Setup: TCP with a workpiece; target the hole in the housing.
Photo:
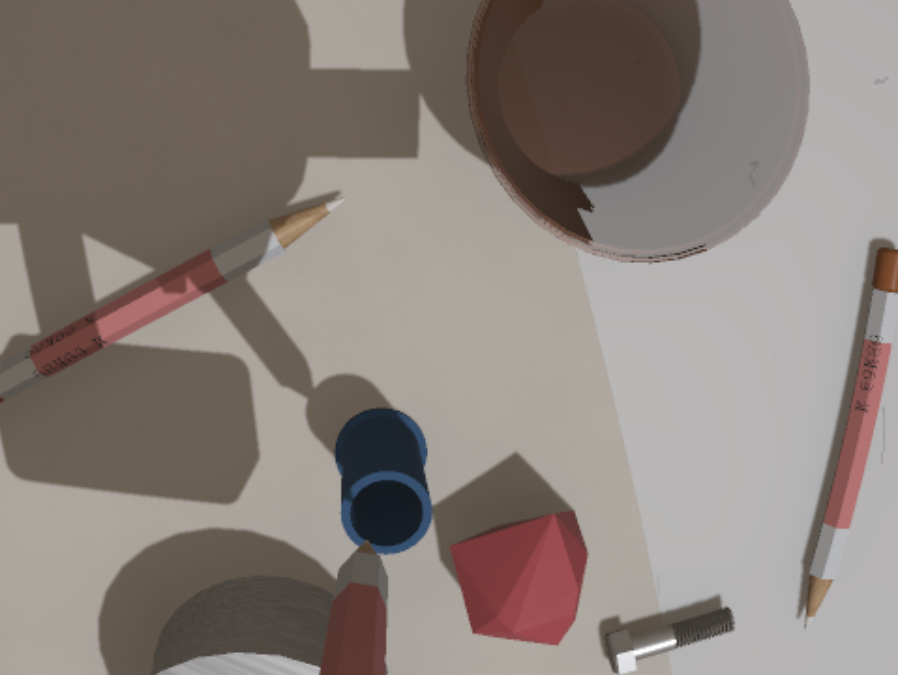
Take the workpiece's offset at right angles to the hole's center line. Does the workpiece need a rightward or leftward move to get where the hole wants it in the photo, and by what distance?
Rightward, 4.7 mm
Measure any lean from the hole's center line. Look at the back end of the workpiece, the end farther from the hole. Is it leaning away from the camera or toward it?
Toward it
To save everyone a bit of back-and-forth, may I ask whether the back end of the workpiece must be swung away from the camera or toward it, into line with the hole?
Away
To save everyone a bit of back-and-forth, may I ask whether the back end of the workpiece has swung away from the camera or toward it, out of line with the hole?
Toward
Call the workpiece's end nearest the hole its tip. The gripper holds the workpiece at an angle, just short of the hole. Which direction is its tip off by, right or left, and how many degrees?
Right, 2 degrees
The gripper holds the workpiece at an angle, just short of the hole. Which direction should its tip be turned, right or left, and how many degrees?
Left, 2 degrees
